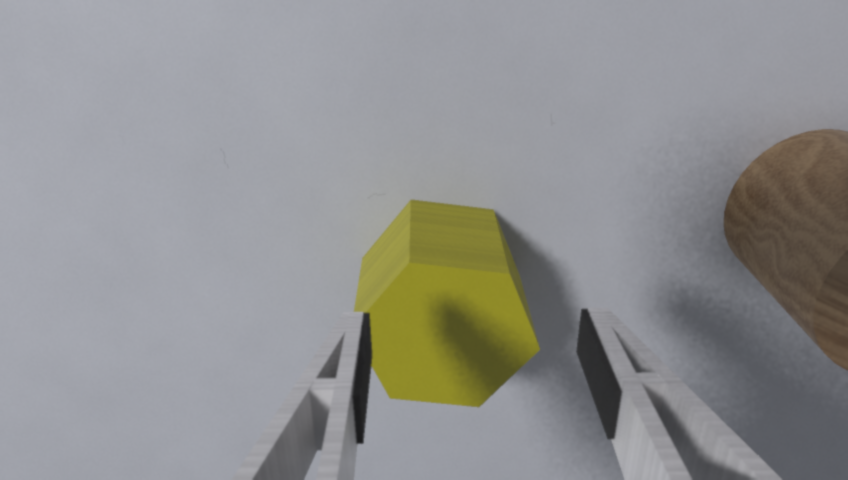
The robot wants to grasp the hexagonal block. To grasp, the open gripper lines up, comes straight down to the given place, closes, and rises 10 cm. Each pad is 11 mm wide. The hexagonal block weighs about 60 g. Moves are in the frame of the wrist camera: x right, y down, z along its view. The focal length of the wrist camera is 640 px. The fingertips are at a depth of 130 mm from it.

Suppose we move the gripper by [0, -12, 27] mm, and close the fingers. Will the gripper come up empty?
Yes

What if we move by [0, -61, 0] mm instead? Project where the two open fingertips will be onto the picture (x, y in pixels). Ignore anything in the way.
[371, 35] and [578, 31]

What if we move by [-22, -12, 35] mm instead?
[298, 269] and [461, 266]

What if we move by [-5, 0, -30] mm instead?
[321, 361] and [590, 356]
